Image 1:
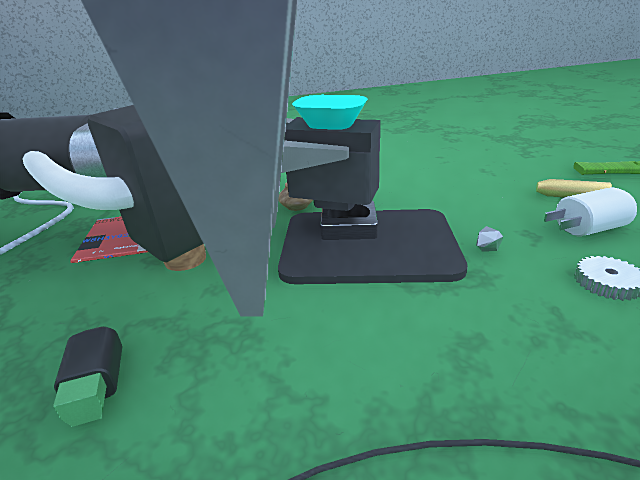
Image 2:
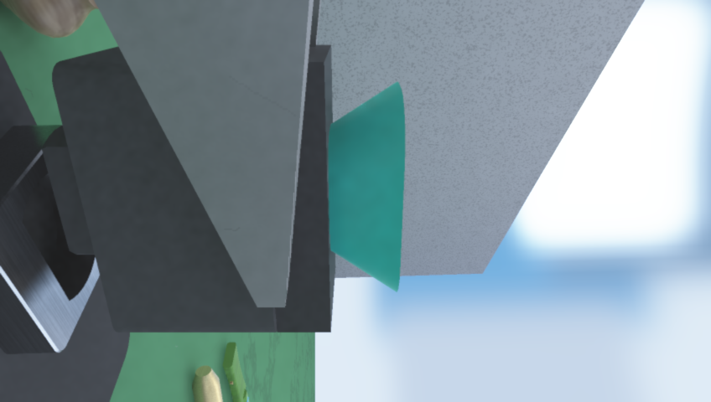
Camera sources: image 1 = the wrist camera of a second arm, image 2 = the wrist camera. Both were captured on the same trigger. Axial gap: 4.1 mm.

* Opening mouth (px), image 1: [348, 212]
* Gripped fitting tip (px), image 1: [334, 204]
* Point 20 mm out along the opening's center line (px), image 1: [348, 185]
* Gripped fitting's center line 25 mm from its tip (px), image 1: [333, 171]
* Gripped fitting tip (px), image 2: [76, 187]
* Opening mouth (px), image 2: [64, 236]
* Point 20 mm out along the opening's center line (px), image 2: [153, 233]
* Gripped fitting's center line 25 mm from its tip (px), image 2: [188, 187]
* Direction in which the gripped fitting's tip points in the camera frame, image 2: [-1.00, 0.00, 0.00]
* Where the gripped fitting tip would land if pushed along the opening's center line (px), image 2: [57, 188]
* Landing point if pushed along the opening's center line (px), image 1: [335, 209]

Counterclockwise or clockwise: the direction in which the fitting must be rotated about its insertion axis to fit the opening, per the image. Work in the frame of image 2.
counterclockwise

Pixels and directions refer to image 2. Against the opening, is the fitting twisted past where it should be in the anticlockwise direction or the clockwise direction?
clockwise

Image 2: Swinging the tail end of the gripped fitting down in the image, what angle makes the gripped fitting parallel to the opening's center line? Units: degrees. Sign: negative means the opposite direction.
-1.4

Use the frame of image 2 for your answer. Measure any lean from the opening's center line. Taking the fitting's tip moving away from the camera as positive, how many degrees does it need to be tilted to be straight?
-2.0°

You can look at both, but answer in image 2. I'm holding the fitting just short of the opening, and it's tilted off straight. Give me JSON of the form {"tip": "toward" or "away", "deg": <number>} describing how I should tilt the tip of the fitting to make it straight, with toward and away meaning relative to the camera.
{"tip": "toward", "deg": 2.0}

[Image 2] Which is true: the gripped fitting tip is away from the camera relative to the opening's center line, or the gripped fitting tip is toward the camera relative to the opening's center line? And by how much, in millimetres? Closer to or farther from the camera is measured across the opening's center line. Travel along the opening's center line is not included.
2 mm toward

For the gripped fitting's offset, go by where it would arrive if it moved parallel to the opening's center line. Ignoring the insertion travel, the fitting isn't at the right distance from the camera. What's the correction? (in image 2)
Move it farther from the camera.
